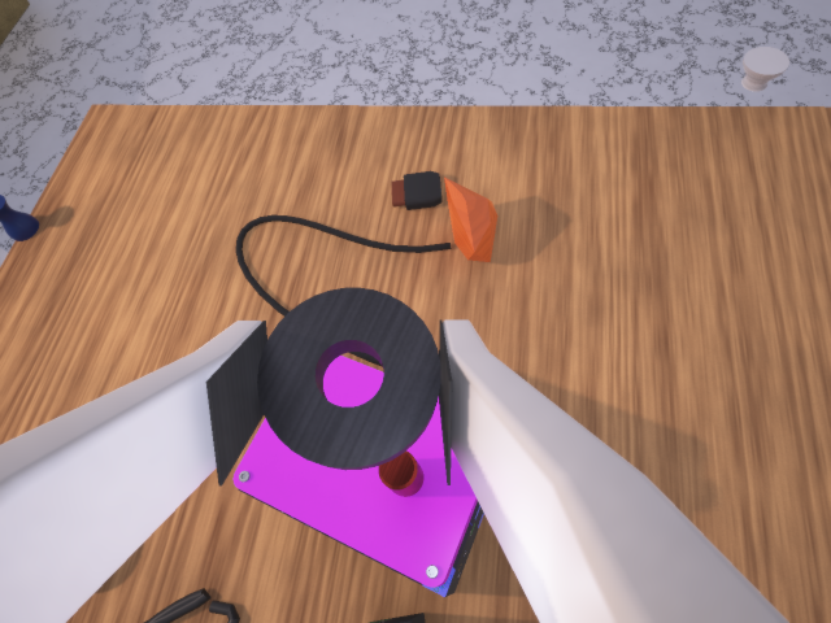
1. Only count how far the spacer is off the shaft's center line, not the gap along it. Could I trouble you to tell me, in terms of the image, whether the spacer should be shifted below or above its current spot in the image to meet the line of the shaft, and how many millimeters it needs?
Below, 6.7 mm
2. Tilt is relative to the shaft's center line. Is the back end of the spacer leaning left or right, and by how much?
Right, 8°
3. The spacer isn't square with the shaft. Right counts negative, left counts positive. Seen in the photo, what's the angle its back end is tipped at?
-8°
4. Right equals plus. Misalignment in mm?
3.0 mm
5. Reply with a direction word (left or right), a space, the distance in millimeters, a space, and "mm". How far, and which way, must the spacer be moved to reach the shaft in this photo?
left 3.0 mm
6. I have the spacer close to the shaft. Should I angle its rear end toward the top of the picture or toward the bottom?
Top
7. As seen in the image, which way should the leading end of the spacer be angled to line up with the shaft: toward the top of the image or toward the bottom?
bottom
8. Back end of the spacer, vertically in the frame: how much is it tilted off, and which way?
8°, down
